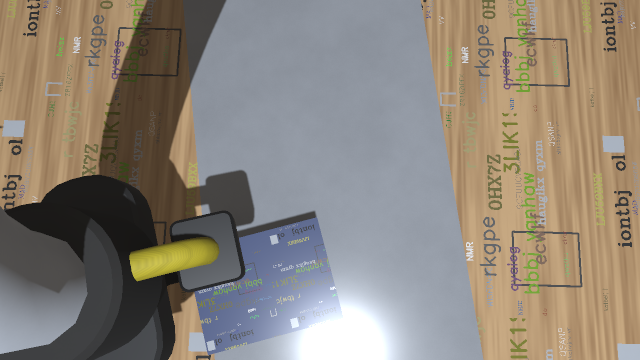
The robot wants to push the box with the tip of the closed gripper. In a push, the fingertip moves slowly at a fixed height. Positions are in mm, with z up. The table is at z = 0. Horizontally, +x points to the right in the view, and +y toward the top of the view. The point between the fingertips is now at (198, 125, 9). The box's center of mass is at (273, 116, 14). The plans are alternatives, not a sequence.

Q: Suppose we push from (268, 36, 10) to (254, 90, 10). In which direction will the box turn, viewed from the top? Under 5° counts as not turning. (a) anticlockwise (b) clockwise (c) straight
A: b

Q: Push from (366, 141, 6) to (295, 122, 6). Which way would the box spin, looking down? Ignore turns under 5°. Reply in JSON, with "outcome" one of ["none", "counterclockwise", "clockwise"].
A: {"outcome": "none"}

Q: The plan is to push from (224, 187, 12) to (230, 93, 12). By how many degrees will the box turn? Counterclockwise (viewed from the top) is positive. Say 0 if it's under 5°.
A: 42

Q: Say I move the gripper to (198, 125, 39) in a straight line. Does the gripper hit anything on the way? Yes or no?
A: No

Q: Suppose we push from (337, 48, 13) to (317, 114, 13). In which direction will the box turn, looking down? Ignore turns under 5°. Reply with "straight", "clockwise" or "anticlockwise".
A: anticlockwise

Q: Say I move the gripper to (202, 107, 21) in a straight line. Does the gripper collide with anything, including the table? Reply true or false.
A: false

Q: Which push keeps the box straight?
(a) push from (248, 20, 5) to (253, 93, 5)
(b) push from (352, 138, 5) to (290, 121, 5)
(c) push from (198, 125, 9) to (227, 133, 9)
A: (b)

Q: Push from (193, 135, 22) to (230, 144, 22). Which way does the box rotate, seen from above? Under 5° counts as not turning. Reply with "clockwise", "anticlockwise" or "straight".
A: clockwise

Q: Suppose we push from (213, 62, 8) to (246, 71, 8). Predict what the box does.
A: It slides, and turns counterclockwise by about 10° (seen from above).

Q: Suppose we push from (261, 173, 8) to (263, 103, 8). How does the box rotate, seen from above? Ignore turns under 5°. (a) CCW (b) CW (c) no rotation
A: a

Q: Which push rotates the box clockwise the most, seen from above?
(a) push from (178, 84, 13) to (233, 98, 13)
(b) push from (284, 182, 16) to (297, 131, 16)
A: (b)
